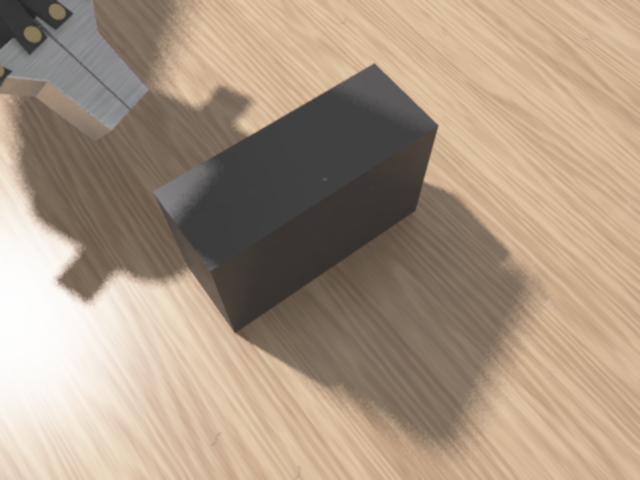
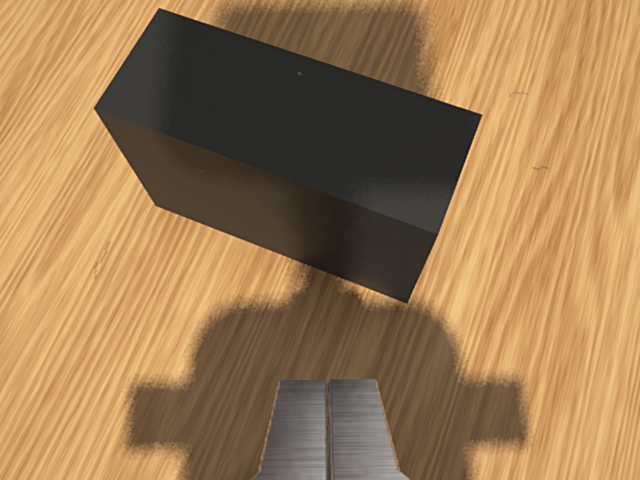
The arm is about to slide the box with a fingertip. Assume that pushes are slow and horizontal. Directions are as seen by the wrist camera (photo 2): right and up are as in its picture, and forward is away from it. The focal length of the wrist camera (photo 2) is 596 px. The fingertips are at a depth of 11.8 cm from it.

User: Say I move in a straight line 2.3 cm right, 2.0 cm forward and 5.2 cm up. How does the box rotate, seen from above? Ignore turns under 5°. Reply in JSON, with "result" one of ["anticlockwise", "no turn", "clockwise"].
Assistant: {"result": "anticlockwise"}

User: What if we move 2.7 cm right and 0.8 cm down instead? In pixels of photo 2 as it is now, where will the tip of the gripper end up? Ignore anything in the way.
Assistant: (466, 460)

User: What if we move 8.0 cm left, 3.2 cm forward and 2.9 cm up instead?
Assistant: (9, 266)

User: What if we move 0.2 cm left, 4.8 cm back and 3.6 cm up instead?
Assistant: (313, 232)

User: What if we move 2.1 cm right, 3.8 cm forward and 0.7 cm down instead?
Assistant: (406, 400)

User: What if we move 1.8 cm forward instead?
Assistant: (327, 394)
